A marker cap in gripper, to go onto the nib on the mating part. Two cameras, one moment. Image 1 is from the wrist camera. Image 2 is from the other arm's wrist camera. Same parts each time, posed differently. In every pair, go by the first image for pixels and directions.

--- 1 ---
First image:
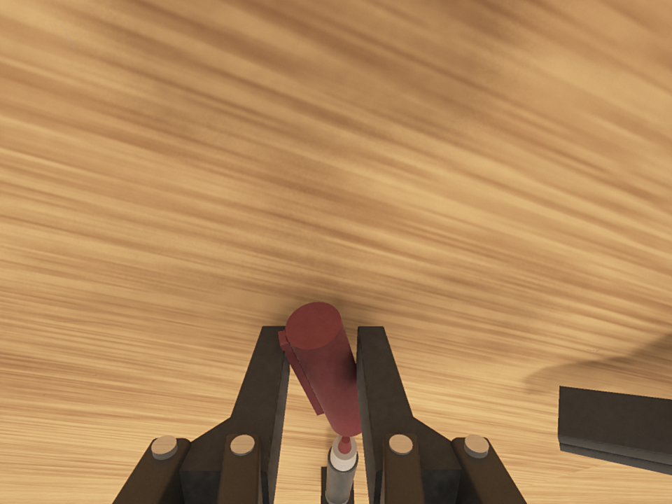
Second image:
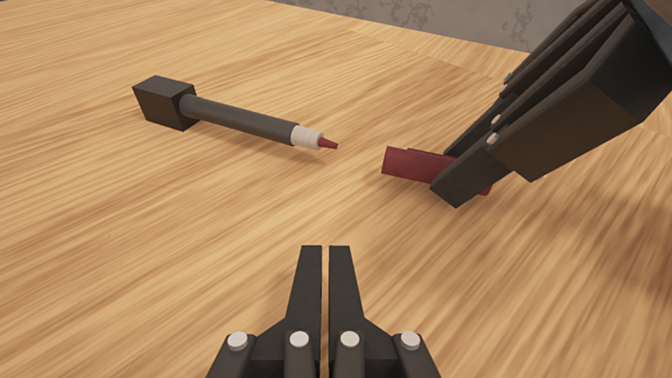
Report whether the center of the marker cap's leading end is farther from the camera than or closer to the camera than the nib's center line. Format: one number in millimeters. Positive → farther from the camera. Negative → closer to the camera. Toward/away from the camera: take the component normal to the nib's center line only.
0
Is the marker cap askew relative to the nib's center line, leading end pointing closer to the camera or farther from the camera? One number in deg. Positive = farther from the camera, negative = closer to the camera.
-3
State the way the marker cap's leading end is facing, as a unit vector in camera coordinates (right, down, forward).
[0.20, 0.70, 0.69]
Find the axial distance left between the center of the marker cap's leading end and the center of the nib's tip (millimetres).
29 mm

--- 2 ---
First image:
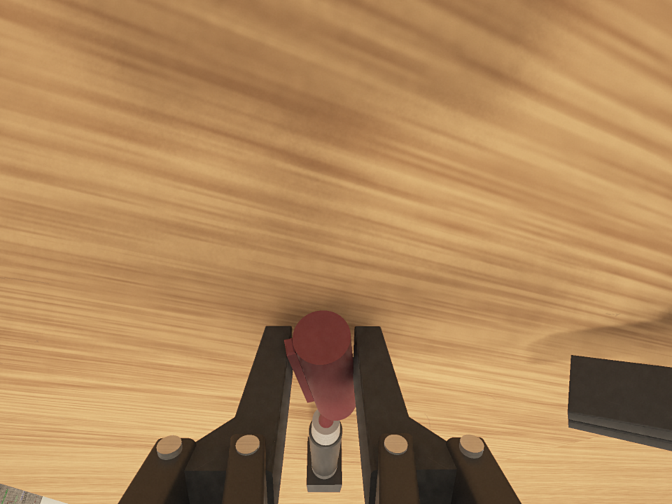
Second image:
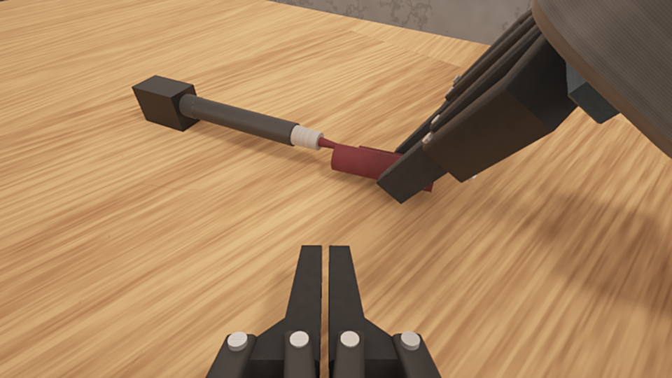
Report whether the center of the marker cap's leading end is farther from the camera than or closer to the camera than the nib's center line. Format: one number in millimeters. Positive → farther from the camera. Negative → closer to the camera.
5
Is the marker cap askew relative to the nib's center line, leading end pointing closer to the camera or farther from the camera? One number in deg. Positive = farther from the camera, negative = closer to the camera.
0
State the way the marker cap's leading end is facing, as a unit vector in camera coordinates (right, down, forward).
[0.07, 0.58, 0.81]
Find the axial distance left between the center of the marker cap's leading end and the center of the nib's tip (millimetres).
1 mm

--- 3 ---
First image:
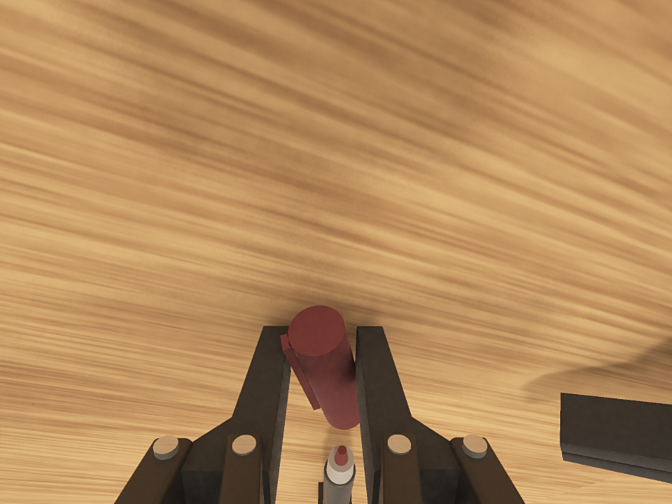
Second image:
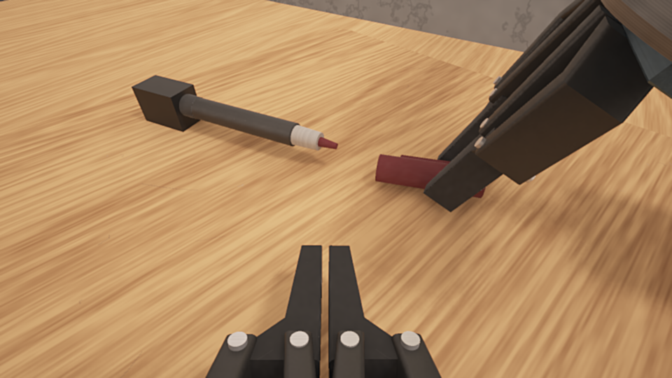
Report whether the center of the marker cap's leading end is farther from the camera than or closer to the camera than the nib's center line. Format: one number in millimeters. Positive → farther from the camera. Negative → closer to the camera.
7
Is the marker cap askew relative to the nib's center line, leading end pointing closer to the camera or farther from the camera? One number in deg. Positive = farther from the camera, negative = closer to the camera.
2
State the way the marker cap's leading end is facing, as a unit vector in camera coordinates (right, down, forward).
[0.15, 0.65, 0.75]
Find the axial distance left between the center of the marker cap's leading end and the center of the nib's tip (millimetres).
26 mm

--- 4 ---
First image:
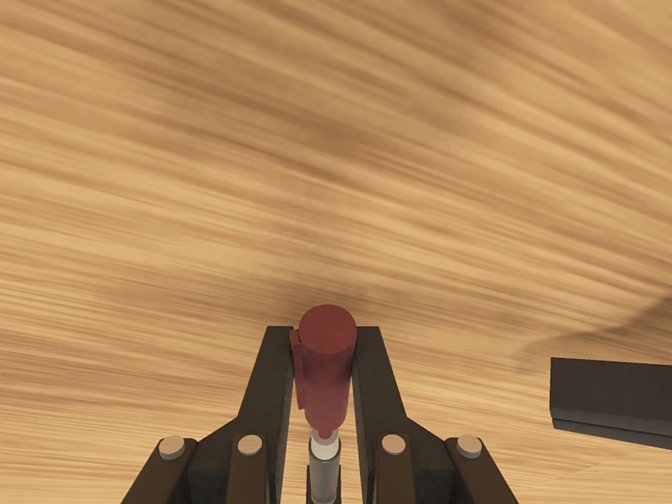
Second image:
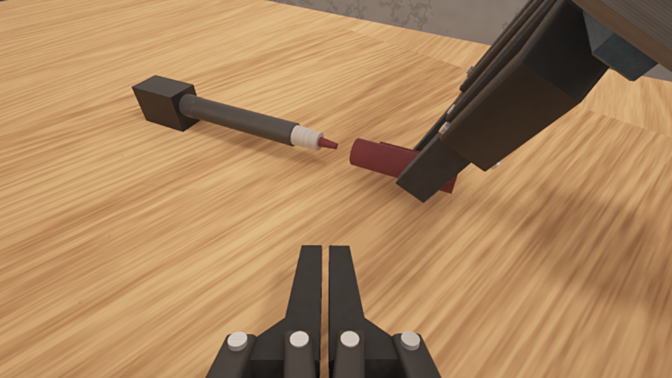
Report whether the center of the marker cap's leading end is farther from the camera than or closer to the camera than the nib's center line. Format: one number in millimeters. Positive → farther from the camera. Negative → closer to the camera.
0
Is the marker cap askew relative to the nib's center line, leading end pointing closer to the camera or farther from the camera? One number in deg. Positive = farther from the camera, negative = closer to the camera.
0
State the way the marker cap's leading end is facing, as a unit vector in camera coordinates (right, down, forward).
[-0.03, 0.67, 0.74]
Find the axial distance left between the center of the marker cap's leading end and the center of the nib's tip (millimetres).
11 mm

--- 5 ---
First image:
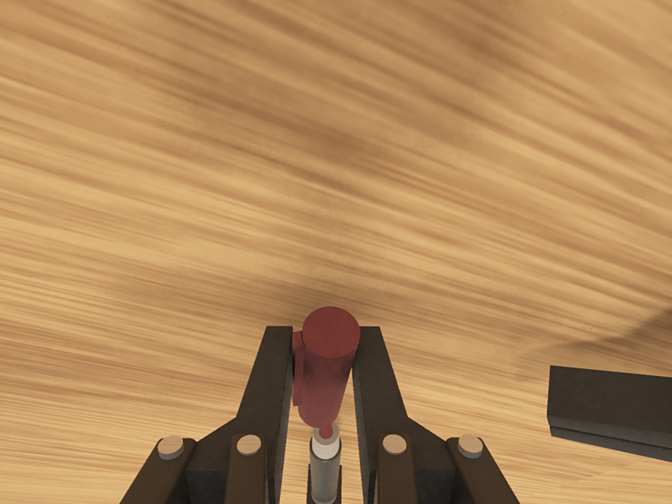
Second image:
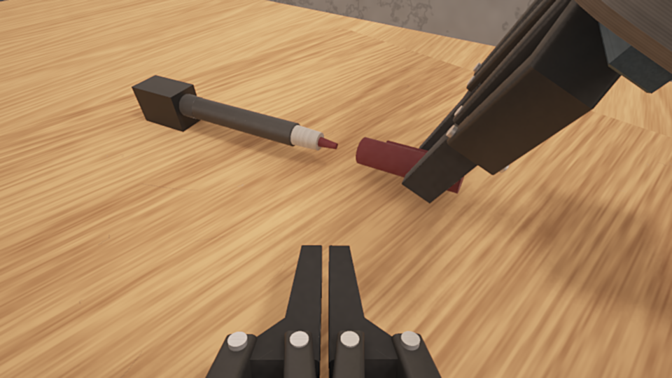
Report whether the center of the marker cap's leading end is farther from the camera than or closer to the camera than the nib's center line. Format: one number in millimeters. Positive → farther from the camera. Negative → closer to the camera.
0
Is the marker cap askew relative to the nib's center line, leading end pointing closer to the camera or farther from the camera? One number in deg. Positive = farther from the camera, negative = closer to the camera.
2
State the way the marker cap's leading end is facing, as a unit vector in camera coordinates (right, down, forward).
[-0.09, 0.64, 0.77]
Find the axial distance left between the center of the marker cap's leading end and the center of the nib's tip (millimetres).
14 mm

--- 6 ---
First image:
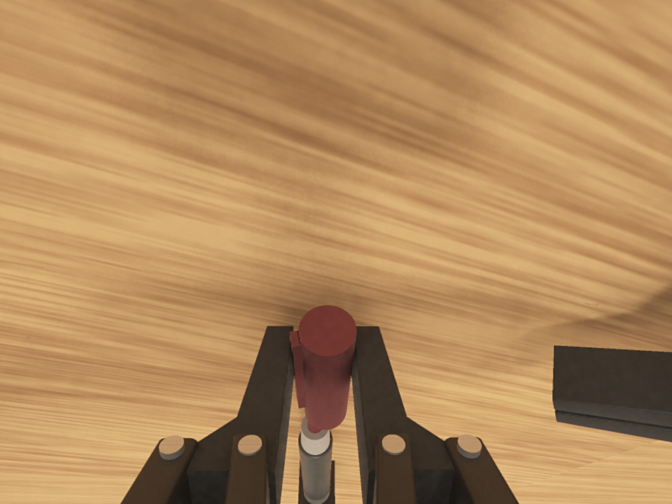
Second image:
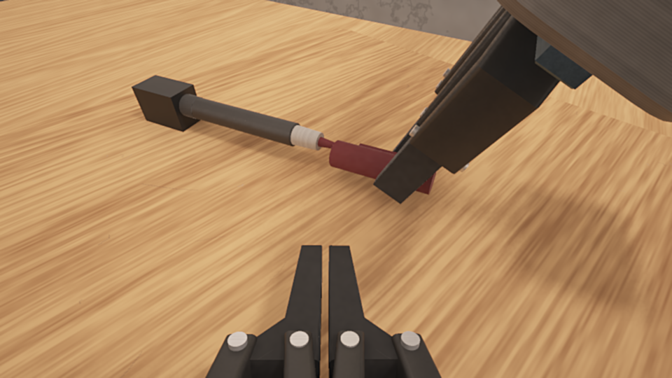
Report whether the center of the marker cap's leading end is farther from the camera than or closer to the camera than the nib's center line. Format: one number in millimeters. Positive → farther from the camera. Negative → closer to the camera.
2
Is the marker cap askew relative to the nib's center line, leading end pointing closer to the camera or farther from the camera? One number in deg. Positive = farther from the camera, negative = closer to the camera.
1
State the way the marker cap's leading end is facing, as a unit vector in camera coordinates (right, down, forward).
[-0.03, 0.65, 0.76]
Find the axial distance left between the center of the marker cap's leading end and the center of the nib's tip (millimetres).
1 mm
